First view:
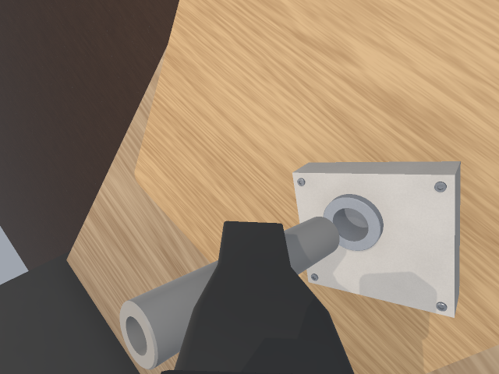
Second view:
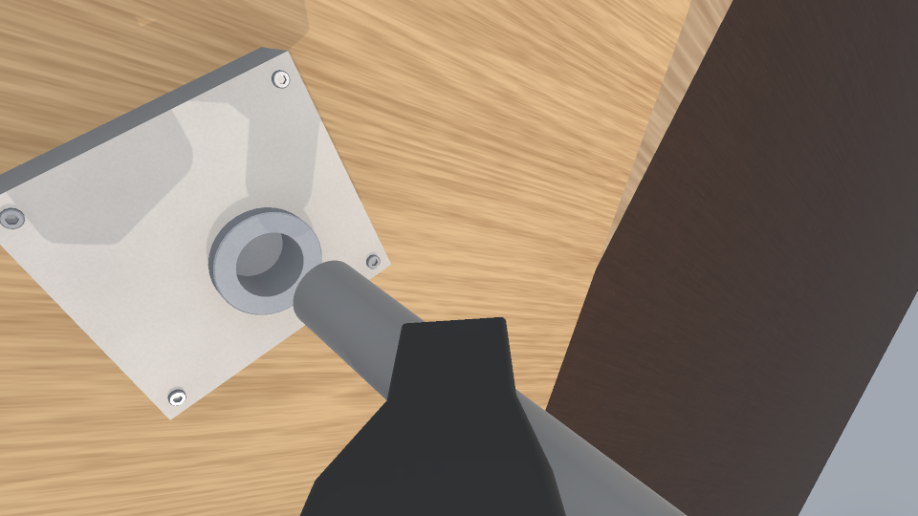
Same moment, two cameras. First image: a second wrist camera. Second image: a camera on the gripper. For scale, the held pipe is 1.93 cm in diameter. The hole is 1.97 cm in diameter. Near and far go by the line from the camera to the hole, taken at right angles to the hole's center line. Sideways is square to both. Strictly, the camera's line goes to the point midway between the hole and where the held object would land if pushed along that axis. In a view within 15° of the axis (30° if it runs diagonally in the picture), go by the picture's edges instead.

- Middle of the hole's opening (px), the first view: [350, 224]
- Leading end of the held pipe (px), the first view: [321, 235]
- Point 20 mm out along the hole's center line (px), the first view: [335, 242]
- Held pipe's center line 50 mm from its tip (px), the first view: [255, 271]
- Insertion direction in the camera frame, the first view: [0.59, -0.34, 0.73]
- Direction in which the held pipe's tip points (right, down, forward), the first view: [0.67, -0.17, 0.73]
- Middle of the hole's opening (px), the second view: [271, 265]
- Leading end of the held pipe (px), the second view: [325, 293]
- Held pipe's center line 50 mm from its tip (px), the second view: [451, 397]
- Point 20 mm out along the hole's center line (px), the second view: [297, 290]
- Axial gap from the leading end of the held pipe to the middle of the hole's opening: 2.3 cm
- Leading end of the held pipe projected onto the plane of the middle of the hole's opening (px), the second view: [294, 265]
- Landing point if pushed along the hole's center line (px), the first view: [339, 216]
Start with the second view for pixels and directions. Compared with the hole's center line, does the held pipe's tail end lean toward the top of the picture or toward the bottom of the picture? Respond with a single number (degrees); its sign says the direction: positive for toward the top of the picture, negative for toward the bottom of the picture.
-7.8
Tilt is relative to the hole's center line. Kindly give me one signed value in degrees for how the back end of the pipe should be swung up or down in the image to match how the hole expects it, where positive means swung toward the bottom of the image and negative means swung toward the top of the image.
-7.8°
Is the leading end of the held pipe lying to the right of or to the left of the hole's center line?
Right
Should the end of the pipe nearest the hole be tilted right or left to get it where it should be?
right
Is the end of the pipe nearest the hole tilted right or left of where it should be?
left
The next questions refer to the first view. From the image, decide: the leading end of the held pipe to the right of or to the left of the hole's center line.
Left
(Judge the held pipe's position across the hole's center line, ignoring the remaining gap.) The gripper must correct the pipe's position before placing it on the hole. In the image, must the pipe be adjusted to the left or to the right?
To the right
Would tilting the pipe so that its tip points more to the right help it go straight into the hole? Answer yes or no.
no
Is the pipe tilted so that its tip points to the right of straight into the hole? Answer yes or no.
yes
